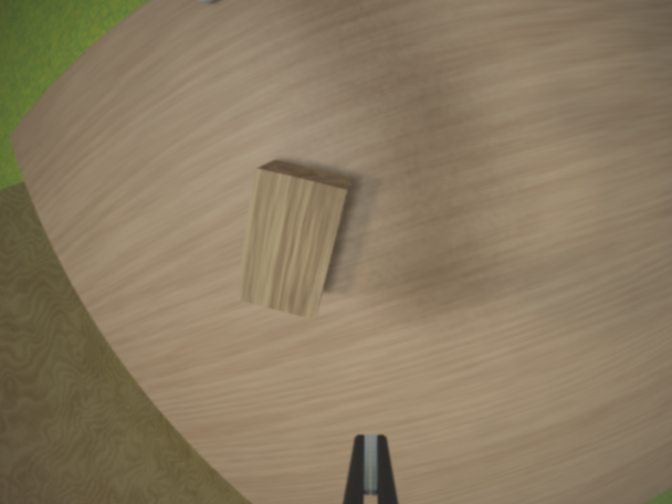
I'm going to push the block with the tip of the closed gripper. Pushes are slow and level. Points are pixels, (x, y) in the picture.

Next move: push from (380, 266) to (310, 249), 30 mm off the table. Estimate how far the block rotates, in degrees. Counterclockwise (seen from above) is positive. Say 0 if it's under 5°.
0
